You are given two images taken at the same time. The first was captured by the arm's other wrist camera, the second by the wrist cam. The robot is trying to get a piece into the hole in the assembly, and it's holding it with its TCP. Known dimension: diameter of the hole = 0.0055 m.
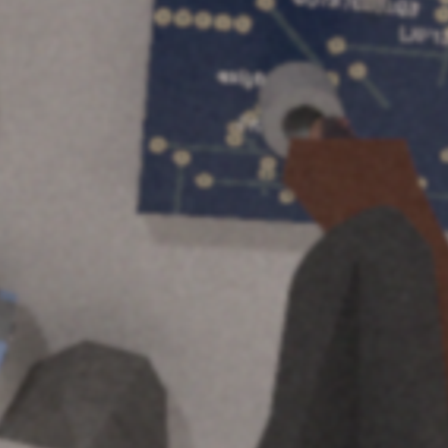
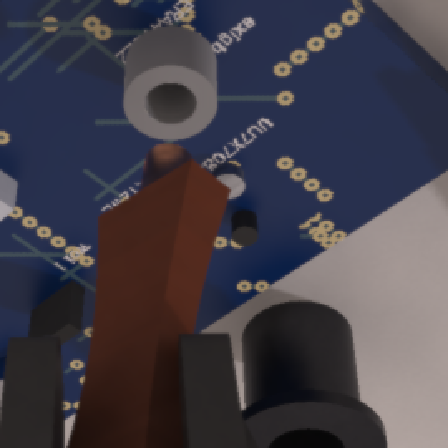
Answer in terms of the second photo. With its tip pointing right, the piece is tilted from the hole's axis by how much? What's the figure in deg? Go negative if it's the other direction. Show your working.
Tip at (169,160)
30 mm back along its center line: (131,396)
If it were straight, that would be at (167,378)
The difference has a component of 36.1 px left
At about 11.06 px/mm, that's 36.1 / 11.06 = 3.3 mm
Its tail end leans asin(3.3 / 30) = 6° that way, so its tip points right
Final answer: 6
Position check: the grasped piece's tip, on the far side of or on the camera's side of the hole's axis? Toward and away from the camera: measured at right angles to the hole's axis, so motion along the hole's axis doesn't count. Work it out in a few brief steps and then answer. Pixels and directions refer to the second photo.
The second photo: tip at (169,160), hole at (170,103)
The first photo: tip at (329,133), hole at (303,124)
Let g be the gap along the axis, d the offset away from the second photo's camera, and s the offset to the right in the second photo
s ≈ 0.0 mm
In the second photo it looks 5.9 mm out along the axis: 0.61 g + 0.79 d = 5.9
In the first photo it looks 1.7 mm out along the axis: 0.48 g - 0.36 d - 0.8 s = 1.7
Solving: g = 5.8 mm, d = 3.0 mm
Final answer: Far side
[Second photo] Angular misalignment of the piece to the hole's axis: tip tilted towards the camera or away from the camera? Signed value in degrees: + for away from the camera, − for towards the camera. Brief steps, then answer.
If it were straight, the piece would be seen about 40° from end-on
It's seen about 47° from end-on
Its tail end leans 47 - 40 = 7° away from the camera, so its tip points towards the camera
Final answer: -7
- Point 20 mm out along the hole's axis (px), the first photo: (324,212)
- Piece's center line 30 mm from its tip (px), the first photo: (413,282)
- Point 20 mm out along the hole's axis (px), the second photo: (169,233)
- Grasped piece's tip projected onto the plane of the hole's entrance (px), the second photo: (170,125)
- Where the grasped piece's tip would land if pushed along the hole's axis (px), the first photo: (323,111)
